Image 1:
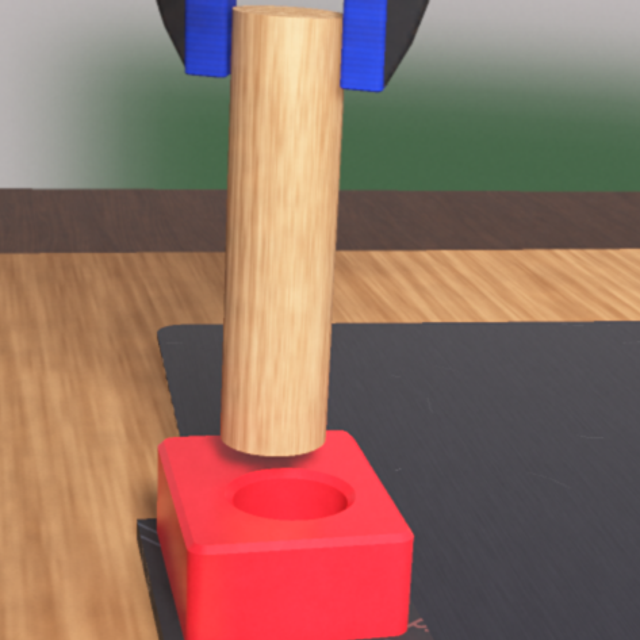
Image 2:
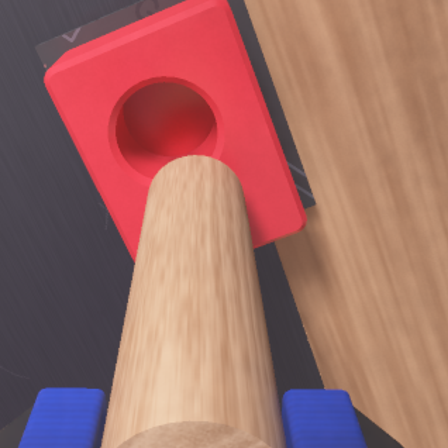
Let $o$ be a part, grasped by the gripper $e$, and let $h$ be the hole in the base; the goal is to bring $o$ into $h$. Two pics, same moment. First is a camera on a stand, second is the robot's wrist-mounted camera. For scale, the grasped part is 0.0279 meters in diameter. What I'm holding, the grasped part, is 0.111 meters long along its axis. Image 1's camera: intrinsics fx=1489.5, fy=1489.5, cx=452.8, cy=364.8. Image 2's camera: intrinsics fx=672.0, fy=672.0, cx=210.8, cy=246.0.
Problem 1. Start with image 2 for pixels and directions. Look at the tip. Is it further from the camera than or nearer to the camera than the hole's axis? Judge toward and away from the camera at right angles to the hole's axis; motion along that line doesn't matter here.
further
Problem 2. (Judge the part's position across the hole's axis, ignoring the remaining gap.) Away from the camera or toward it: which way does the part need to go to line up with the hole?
toward
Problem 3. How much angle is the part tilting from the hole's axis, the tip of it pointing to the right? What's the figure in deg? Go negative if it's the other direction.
0
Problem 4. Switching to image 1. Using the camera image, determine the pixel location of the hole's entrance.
(290, 493)
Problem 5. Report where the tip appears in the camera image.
(273, 436)
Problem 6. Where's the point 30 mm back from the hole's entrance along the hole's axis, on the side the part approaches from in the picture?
(294, 382)
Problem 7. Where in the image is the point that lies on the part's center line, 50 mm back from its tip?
(280, 253)
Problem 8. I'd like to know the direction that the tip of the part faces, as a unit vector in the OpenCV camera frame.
[-0.08, 0.95, 0.31]
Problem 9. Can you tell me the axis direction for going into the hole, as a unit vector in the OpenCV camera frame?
[-0.07, 0.95, 0.31]
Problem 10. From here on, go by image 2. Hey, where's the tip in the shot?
(196, 201)
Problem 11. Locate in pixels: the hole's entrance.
(166, 135)
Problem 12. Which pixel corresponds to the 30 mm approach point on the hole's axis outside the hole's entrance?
(162, 170)
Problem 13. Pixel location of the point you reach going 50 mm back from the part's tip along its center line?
(195, 286)
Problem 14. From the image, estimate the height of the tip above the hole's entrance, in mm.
8 mm
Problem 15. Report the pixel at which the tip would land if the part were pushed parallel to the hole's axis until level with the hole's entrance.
(196, 191)
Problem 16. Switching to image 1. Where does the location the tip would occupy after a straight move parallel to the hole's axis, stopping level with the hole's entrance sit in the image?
(272, 465)
